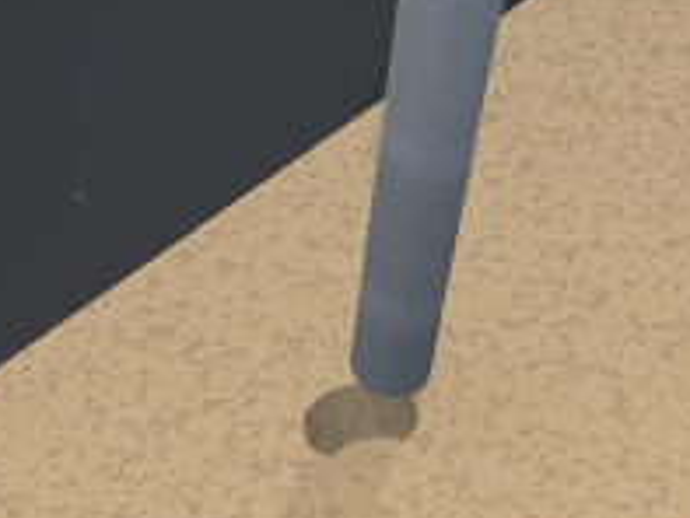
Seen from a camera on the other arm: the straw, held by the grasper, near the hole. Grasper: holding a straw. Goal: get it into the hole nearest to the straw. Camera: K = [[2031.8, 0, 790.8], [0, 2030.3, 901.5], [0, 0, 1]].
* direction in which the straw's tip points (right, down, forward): [-0.27, 0.36, 0.89]
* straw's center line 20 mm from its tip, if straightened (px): (339, 137)
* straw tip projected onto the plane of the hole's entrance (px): (393, 377)
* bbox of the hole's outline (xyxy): [302, 382, 418, 460]
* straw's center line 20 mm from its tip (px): (419, 191)
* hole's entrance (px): (360, 420)
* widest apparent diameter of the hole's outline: 117 px
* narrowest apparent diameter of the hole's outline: 76 px
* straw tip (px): (390, 364)

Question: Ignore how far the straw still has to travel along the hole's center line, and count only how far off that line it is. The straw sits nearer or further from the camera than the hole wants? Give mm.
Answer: Further, 4.2 mm.

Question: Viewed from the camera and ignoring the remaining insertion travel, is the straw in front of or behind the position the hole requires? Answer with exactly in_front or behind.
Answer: behind
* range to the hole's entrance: 16.4 cm
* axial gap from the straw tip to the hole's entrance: 1.3 mm

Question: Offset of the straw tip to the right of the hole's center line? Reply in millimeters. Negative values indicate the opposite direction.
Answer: 3.3

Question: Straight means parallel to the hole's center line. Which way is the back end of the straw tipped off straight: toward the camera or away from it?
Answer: The back end is tipped toward the camera.

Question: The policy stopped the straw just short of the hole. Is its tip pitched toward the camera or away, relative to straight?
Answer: Its tip is pitched away from the camera.

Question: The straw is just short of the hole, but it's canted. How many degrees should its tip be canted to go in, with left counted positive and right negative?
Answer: -12.9°

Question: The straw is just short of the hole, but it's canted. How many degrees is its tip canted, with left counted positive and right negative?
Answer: +12.9°
